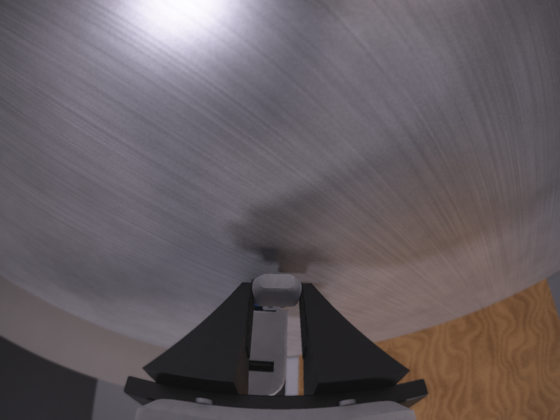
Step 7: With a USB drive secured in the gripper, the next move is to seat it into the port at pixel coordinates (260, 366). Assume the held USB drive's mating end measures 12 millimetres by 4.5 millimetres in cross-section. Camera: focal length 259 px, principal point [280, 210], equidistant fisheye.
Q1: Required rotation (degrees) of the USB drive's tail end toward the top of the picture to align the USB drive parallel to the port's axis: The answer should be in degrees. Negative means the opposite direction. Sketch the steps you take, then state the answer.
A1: Tip at [276, 305]
30 mm back along its center line: [277, 282]
If it were straight, that would be at [276, 279]
The difference has a component of 3.0 px toward the bottom of the picture
At about 2.57 px/mm, that's 3.0 / 2.57 = 1.2 mm
Its tail end leans asin(1.2 / 30) = 2° that way, so its tip points toward the top of the picture
=> +2
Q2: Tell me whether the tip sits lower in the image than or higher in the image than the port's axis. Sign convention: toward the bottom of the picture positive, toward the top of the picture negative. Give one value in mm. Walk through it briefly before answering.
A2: Tip at [276, 305], port at [260, 366]
Gap along the axis ≈ 9.5 mm
Pushed straight in, it lands at [276, 311]
Its miss has a component of 54.8 px toward the top of the picture
Scale that way ≈ 2.02 px/mm
Offset = 54.8 / 2.02 = 27.1 mm
=> -27.1
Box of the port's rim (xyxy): [246, 360, 274, 371]
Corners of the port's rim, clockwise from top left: [246, 360], [274, 361], [273, 371], [246, 370]
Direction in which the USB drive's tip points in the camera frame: [-0.02, 0.61, 0.80]
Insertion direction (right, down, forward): [-0.02, 0.64, 0.77]
